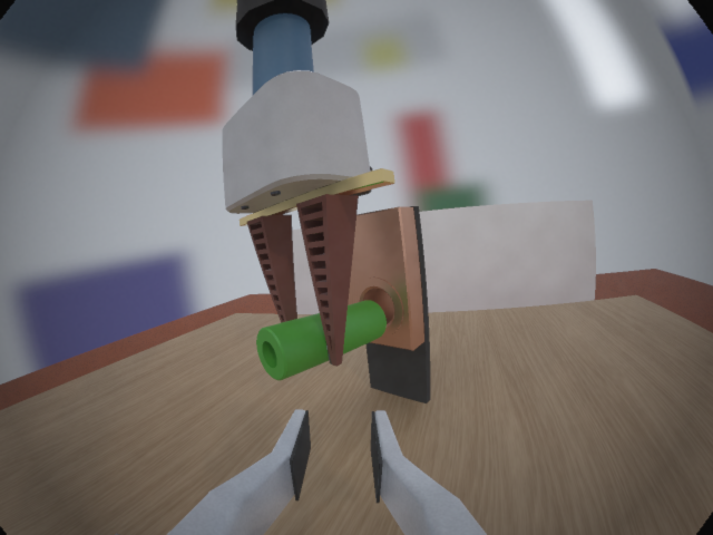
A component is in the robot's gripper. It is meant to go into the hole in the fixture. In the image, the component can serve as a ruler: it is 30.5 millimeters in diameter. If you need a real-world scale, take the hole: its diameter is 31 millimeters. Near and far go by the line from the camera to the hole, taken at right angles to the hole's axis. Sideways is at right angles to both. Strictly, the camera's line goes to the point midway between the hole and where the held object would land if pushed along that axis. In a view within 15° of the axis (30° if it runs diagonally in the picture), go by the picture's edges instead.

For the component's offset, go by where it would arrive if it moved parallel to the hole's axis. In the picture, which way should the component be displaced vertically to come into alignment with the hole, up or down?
Up

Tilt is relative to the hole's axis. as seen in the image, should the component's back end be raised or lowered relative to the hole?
it should be lowered.
